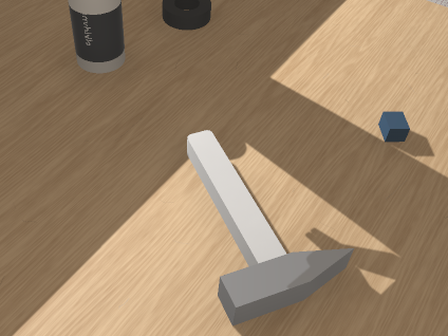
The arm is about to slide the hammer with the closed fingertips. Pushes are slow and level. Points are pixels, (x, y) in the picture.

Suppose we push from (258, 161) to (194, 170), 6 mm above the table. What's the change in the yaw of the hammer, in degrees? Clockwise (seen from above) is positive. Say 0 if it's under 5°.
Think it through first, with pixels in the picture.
In the picture, it goes mostly left.
The center of mass is at (273, 275). Projected to the push's height, it's at (271, 280).
The push's line passes above the center of mass.
Pushing left, above the center of mass, turns it counterclockwise.
Answer: -17
